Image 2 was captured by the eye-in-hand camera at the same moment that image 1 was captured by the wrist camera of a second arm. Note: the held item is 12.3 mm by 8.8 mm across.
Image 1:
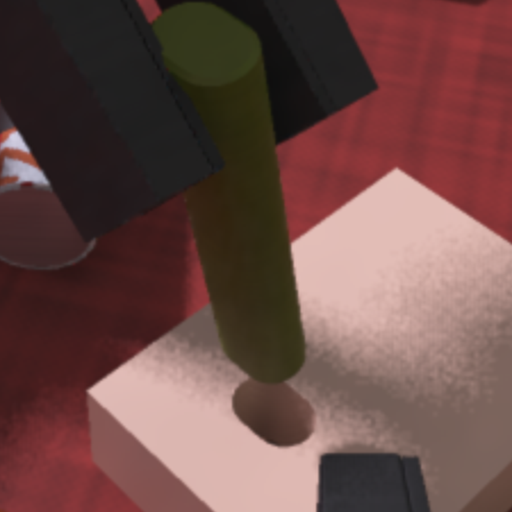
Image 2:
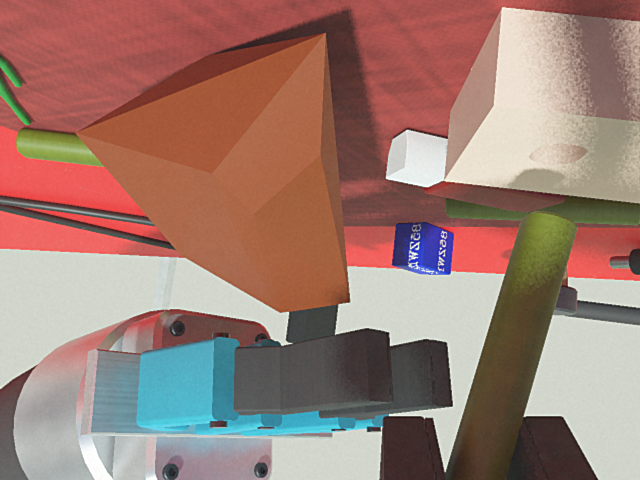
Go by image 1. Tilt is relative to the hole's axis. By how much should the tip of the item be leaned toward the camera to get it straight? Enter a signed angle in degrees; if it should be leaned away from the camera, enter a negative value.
9°
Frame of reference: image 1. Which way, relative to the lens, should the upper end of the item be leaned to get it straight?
Away from the lens
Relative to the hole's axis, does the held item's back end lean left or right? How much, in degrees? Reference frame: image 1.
left, 8 degrees
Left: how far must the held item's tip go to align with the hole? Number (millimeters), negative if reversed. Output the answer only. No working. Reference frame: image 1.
-2
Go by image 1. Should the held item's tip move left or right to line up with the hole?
right
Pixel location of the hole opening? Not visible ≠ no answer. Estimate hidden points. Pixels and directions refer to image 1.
(273, 410)
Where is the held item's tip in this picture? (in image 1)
(263, 347)
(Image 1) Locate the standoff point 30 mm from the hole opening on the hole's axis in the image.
(286, 265)
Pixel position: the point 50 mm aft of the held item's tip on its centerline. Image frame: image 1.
(214, 102)
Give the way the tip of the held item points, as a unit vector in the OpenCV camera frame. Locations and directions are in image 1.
[0.14, 0.64, 0.75]
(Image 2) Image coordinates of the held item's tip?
(549, 220)
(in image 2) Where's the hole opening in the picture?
(557, 154)
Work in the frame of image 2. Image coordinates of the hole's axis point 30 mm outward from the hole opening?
(546, 313)
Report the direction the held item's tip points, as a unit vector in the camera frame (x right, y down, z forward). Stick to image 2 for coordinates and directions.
[0.33, -0.93, 0.15]
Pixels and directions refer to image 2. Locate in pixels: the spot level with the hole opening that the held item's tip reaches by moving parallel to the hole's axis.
(554, 151)
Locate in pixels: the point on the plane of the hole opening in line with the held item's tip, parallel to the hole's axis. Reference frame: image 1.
(259, 407)
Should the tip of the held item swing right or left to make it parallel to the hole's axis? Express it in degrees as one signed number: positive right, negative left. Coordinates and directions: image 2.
-11
